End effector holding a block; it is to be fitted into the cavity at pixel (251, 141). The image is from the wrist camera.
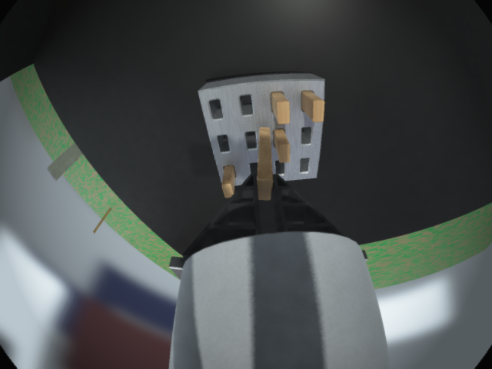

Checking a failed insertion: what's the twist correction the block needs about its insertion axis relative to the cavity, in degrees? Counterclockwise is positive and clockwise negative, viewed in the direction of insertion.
7°
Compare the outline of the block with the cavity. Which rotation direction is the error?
Clockwise
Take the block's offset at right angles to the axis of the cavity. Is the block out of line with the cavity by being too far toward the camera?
Yes
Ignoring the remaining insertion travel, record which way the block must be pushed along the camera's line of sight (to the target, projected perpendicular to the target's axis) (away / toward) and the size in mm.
Away, 8.5 mm
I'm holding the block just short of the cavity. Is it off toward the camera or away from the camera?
It's off toward the camera.
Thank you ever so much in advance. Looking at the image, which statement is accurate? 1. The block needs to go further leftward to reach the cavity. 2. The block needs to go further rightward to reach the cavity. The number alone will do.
1
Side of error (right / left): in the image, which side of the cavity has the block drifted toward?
Right
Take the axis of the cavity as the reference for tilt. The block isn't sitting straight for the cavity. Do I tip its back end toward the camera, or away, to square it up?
Toward
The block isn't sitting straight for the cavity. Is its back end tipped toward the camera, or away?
Away
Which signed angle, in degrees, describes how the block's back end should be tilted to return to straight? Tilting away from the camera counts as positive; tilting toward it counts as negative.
-2°
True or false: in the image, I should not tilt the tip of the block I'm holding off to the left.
False
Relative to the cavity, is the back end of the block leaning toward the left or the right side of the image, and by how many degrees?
Toward the left side, 5 degrees
